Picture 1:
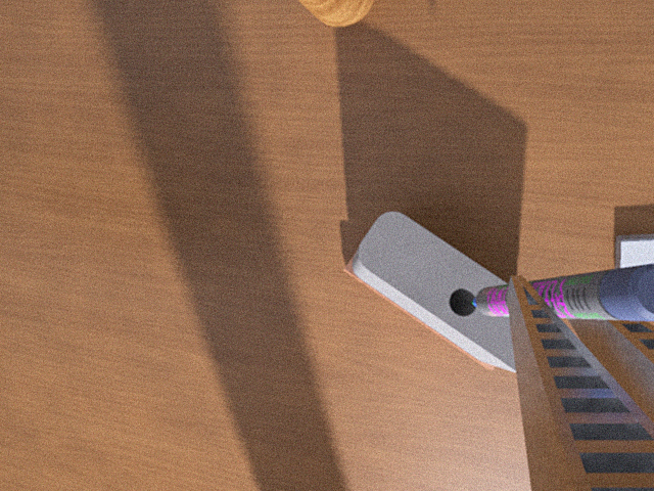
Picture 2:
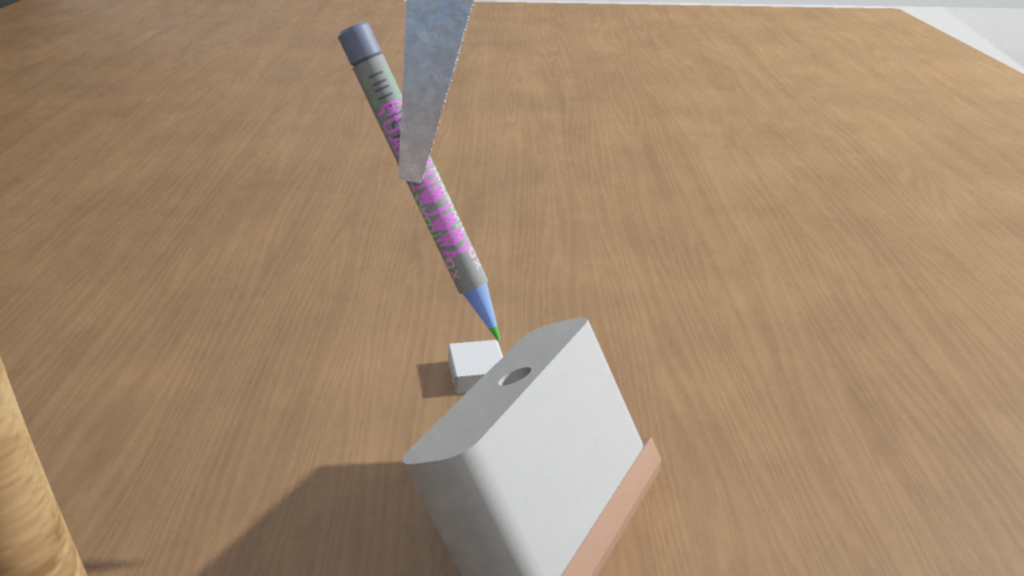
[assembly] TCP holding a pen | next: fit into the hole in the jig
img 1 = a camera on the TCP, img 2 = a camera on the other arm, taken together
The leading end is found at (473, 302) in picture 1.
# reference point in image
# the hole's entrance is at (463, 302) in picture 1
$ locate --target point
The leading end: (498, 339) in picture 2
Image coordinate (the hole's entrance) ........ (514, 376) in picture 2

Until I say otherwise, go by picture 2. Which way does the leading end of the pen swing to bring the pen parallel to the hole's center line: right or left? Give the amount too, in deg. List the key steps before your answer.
Leading end at (498, 339)
50 mm back along its center line: (434, 202)
If it were straight, that would be at (434, 202)
The difference has a component of 0.1 px right
At about 3.14 px/mm, that's 0.1 / 3.14 = 0.0 mm
Its rear end leans asin(0.0 / 50) = 0° that way
Answer: 0°

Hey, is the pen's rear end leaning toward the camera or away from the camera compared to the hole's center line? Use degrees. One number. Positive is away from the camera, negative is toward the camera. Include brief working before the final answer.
If it were straight, the pen would be seen about 75° from end-on
It's seen about 75° from end-on
Its rear end leans 75 - 75 = 0°
Answer: 0

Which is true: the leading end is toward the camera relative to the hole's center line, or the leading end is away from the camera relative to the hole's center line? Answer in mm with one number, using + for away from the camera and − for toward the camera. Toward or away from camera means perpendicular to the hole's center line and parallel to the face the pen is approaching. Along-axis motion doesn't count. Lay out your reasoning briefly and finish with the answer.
Picture 2: leading end at (498, 339), hole at (514, 376)
Picture 1: leading end at (473, 302), hole at (463, 302)
Let g be the gap along the axis, d the offset away from picture 2's camera, and s the offset to the right in picture 2
s ≈ 0.2 mm
In picture 2 it looks 13.3 mm out along the axis: 0.95 g + 0.31 d = 13.3
In picture 1 it looks 3.8 mm out along the axis: 0.27 g + 0.96 d + 0.02 s = 3.8
Solving: g = 14.0 mm, d = 0.0 mm
Answer: 0.0
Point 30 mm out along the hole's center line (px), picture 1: (485, 300)
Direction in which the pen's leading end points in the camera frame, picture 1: [-0.01, 0.14, 0.99]
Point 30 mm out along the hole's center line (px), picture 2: (477, 297)
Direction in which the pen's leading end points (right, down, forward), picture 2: [0.41, 0.89, 0.22]
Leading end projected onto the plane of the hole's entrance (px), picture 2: (515, 375)
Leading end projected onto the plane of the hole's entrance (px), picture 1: (463, 302)
